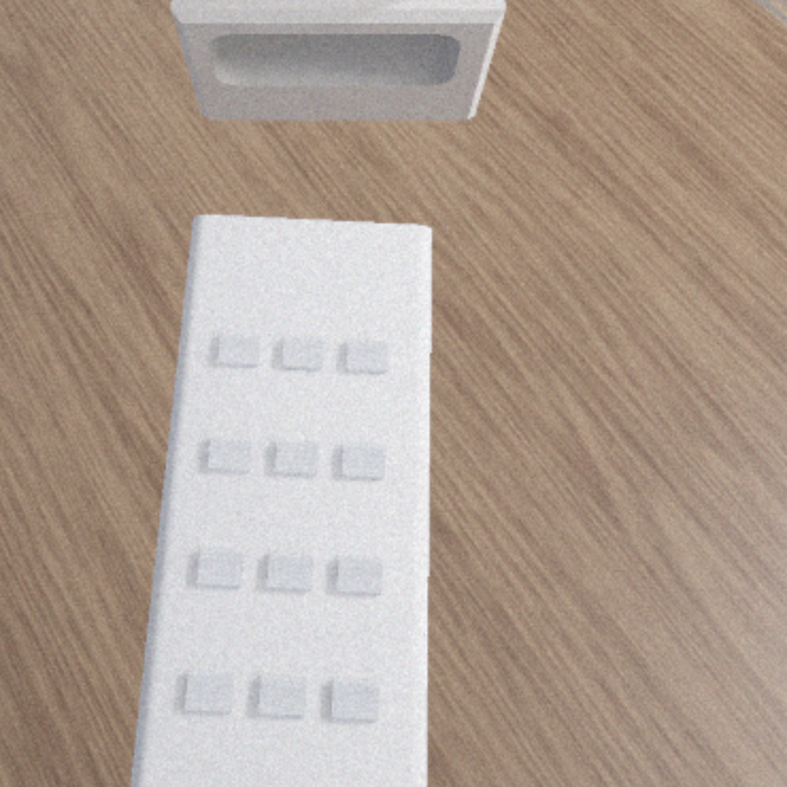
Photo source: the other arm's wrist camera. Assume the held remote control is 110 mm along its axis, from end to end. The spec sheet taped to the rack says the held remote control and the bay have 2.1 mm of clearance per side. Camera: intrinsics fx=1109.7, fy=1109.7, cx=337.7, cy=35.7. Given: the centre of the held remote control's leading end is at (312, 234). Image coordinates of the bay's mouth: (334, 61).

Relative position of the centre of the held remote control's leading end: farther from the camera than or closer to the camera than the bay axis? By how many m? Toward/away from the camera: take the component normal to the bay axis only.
Farther, 0.001 m

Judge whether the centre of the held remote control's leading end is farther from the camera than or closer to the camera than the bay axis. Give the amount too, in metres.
Farther, 0.001 m

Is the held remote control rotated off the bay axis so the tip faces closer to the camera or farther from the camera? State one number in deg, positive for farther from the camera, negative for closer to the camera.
+1

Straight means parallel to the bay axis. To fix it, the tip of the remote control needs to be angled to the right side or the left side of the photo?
It needs to be angled to the left side.

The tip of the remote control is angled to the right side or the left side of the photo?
It is angled to the right side.
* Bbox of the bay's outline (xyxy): [205, 34, 463, 86]
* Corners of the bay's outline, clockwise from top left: (205, 34), (463, 34), (451, 86), (217, 86)
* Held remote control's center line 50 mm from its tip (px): (287, 661)
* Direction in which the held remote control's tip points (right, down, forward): [0.05, -0.89, 0.46]
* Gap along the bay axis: 0.025 m
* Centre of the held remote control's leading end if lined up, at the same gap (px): (334, 232)
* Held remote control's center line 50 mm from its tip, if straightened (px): (308, 661)
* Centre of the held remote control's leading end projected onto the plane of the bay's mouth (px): (314, 64)
